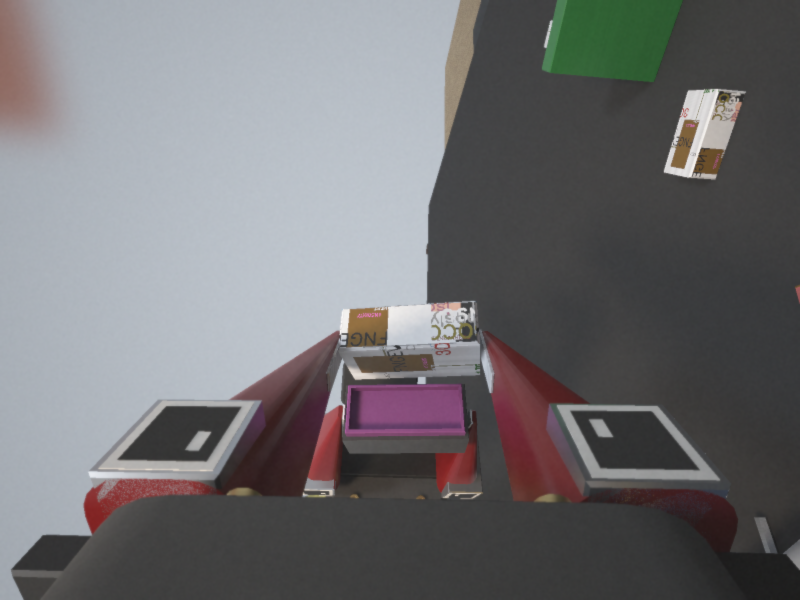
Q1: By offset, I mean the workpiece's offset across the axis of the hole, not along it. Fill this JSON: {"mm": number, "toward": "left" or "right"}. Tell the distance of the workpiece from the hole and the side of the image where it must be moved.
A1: {"mm": 4.9, "toward": "left"}
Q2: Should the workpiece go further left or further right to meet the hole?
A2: left
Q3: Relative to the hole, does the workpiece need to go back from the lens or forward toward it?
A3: Forward toward the lens, 5.8 mm.
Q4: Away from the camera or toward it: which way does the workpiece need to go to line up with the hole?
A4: toward
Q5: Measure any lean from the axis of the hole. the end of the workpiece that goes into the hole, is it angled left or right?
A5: right
